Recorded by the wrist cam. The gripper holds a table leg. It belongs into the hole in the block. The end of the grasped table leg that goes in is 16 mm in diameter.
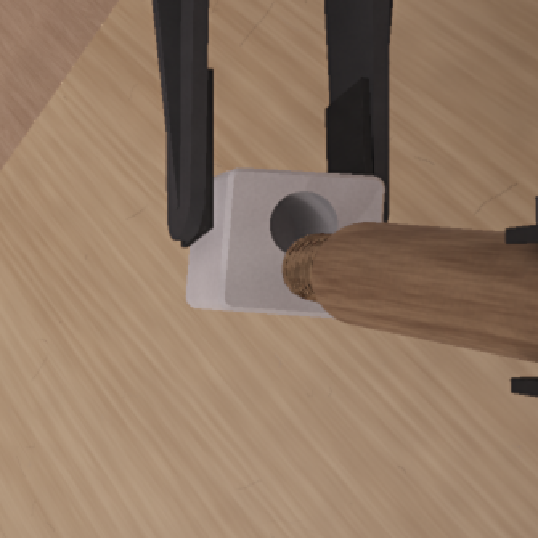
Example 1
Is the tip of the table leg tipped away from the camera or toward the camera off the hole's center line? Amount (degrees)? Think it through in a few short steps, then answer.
If it were straight, the table leg would be seen about 25° from end-on
It's seen about 23° from end-on
Its back end leans 25 - 23 = 2° toward the camera, so its tip points away from the camera
Final answer: away, 2 degrees

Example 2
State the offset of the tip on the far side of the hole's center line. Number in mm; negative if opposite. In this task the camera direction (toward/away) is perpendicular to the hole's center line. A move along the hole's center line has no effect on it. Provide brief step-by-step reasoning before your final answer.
Tip at (315, 267), hole at (303, 224)
Gap along the axis ≈ 12.5 mm
Pushed straight in, it lands at (291, 268)
Its miss has a component of 16.5 px toward the camera
Scale that way ≈ 4.18 px/mm
Offset = 16.5 / 4.18 = 3.9 mm
Final answer: -3.9

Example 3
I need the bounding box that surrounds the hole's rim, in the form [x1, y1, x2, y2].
[269, 191, 337, 258]

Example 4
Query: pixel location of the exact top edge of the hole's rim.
(300, 191)

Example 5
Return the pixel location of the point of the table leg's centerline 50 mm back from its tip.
(443, 285)
